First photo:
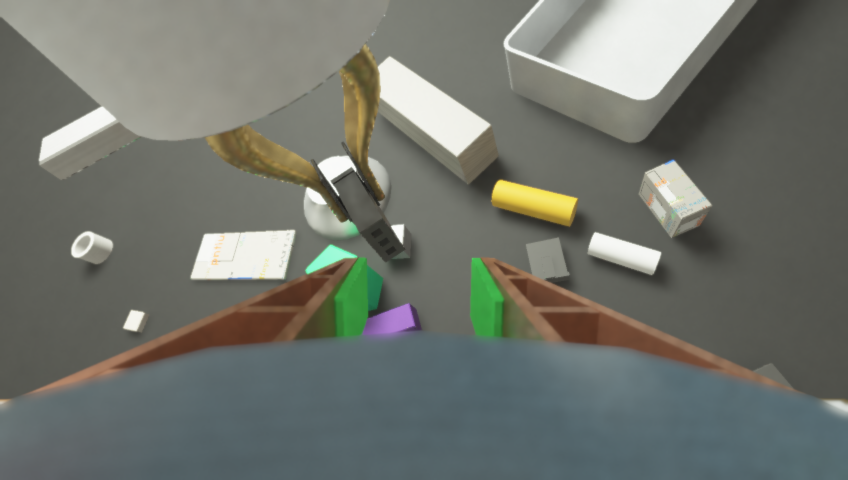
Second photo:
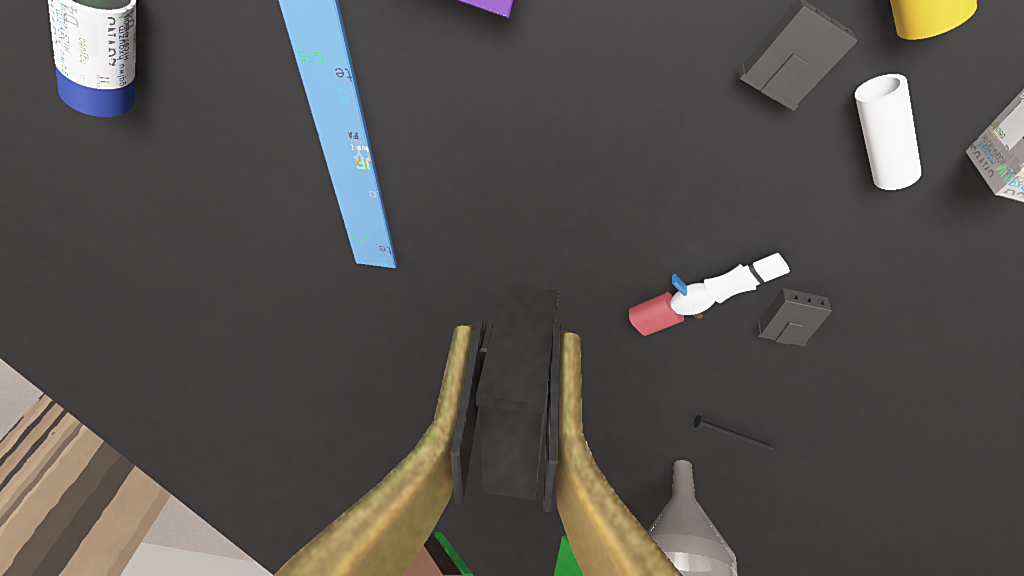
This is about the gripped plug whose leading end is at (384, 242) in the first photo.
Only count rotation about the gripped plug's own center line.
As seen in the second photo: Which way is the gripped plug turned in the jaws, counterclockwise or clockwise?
clockwise

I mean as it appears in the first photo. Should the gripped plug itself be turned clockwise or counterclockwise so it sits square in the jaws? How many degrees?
3.8° clockwise

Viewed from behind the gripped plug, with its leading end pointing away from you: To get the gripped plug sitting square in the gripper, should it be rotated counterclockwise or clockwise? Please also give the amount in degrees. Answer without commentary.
3.8° counterclockwise

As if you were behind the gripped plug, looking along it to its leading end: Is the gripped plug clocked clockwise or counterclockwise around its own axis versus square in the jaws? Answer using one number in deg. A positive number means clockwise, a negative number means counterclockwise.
3.8
